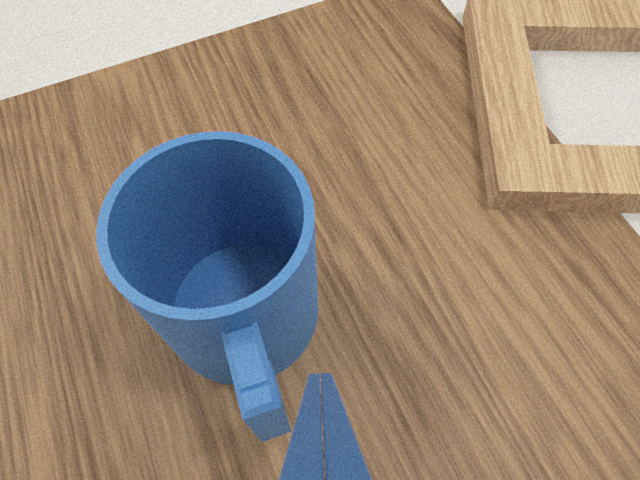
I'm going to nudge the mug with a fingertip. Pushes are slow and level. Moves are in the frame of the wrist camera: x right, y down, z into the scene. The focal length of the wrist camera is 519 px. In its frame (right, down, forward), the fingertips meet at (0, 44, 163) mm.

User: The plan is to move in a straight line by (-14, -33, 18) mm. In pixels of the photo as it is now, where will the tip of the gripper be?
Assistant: (279, 270)

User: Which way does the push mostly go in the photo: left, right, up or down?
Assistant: up

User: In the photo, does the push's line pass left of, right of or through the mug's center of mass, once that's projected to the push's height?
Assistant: Right of it

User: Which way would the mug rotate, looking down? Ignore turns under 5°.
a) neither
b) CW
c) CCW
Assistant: c

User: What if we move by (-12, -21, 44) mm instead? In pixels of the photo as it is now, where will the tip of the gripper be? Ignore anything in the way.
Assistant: (289, 296)

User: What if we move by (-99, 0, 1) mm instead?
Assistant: (7, 377)

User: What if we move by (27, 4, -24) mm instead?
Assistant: (420, 417)

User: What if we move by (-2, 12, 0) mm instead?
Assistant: (313, 417)

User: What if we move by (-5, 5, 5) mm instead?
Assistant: (306, 388)

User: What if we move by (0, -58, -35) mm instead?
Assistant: (320, 183)
